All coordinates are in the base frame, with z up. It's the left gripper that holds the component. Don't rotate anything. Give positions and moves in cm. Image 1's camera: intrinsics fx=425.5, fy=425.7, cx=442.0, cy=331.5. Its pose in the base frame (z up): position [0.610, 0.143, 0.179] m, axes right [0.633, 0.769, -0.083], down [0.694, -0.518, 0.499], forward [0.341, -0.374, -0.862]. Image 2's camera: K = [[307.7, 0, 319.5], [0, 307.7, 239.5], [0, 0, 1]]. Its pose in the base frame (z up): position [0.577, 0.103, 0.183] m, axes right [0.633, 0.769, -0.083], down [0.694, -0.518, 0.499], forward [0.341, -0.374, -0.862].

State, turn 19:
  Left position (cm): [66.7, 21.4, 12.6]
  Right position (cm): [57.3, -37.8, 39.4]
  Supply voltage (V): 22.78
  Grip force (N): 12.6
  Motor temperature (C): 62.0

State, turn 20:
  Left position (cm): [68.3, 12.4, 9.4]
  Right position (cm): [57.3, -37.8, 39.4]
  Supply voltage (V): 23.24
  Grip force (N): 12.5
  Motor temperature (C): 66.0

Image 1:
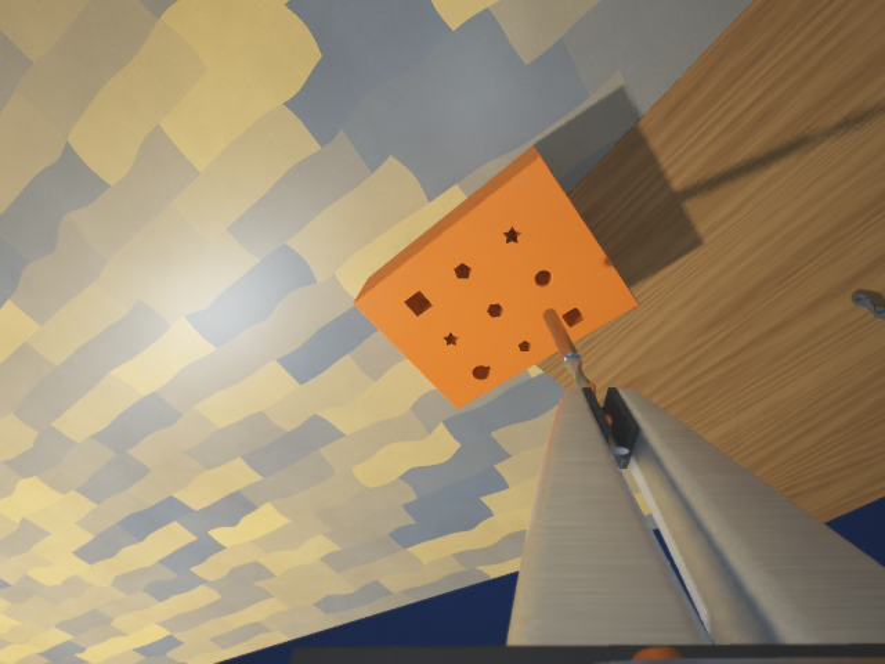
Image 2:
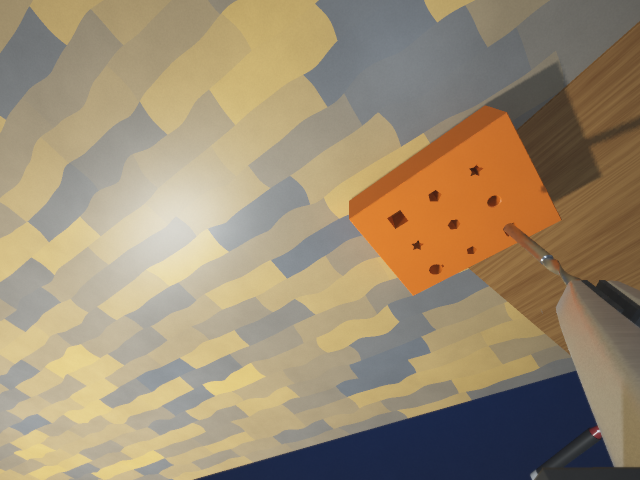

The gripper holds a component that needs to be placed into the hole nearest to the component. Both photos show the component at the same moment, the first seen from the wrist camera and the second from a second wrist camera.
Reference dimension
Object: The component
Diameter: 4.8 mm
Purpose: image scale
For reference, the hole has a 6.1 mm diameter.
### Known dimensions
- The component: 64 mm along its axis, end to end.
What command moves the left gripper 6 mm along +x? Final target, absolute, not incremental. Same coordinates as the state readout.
[68.9, 12.4, 9.4]

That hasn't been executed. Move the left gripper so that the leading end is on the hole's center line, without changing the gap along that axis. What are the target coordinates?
[67.9, 12.7, 9.4]
